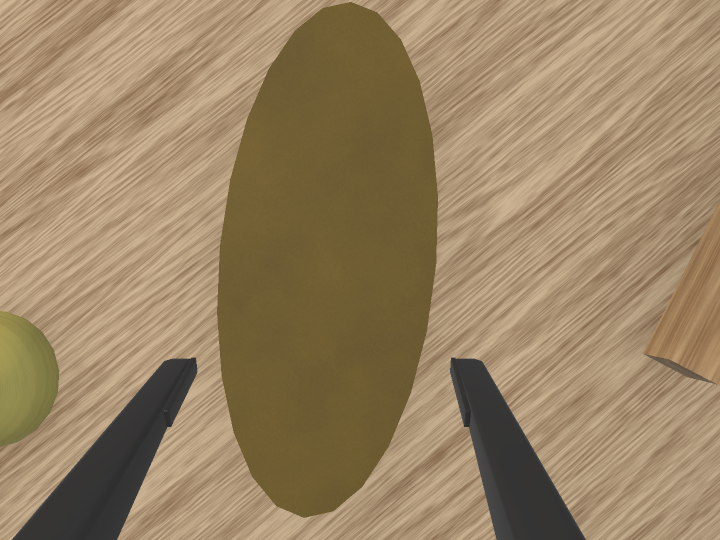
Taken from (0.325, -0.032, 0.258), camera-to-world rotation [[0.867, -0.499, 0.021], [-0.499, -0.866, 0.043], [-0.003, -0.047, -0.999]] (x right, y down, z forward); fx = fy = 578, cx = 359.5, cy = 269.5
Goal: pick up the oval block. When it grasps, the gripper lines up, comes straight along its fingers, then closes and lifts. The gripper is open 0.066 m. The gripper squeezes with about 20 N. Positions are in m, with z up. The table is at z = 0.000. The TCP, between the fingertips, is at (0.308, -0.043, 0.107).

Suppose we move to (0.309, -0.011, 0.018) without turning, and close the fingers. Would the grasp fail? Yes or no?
Yes

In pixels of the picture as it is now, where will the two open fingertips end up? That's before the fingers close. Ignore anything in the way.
(224, 272) and (382, 272)

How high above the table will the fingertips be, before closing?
0.018 m

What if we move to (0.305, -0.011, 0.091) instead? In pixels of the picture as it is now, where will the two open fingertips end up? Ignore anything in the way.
(149, 266) and (377, 266)

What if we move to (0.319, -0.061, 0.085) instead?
(281, 389) and (504, 389)

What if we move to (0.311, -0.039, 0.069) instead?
(233, 336) and (435, 336)

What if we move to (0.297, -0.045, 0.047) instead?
(221, 365) and (403, 365)

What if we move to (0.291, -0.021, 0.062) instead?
(161, 318) and (357, 318)

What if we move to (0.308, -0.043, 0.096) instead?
(207, 360) and (444, 360)

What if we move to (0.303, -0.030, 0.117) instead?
(143, 331) and (414, 331)

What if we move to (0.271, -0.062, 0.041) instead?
(187, 438) and (365, 438)
